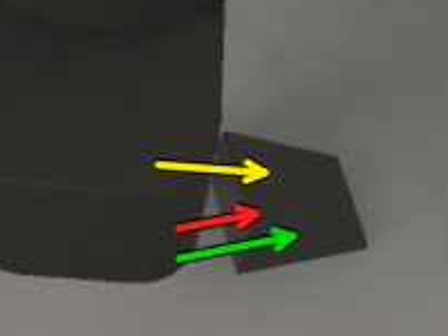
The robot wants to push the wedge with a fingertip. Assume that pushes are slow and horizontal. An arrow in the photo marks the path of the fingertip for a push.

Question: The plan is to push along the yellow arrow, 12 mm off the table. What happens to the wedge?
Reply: It slides, and turns clockwise by about 25° (seen from above).
